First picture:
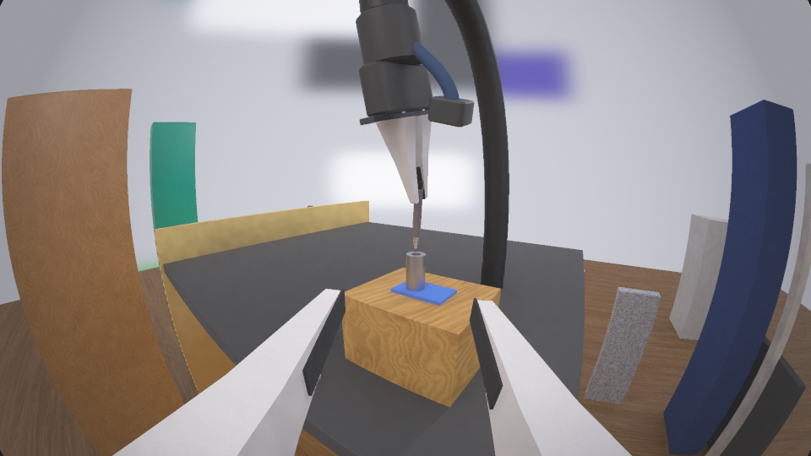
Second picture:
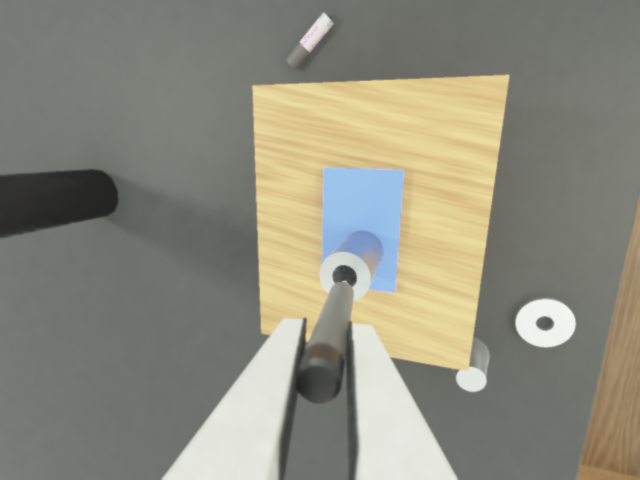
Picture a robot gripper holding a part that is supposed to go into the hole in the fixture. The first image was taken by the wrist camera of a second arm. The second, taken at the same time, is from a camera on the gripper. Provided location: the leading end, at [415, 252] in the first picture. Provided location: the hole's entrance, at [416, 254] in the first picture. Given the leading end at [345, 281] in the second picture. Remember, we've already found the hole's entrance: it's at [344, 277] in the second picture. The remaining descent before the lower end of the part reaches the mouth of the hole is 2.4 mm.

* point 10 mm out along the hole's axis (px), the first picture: [416, 245]
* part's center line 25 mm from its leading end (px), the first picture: [416, 233]
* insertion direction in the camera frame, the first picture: [-0.01, 0.98, 0.18]
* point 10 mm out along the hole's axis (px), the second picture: [338, 285]
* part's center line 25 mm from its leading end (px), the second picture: [341, 296]
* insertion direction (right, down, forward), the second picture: [0.29, -0.24, 0.93]
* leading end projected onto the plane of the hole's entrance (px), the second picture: [346, 279]
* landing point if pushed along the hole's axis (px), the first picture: [415, 254]
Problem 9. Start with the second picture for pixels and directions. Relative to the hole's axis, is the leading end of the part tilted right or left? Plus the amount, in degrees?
10° left
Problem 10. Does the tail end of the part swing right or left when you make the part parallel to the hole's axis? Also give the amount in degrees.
10° left
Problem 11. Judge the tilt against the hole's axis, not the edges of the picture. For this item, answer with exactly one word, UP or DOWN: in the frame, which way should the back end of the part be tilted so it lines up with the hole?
DOWN
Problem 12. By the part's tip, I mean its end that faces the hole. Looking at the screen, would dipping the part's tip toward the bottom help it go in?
No
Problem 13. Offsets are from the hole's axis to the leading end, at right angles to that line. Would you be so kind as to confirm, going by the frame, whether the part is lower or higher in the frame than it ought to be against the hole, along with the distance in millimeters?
Lower, 0.9 mm
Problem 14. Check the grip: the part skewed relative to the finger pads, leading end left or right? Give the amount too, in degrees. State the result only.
5° right
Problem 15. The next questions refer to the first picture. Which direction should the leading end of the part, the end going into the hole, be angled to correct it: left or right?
right
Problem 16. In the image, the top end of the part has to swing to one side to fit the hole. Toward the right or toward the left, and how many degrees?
Toward the left, 2°
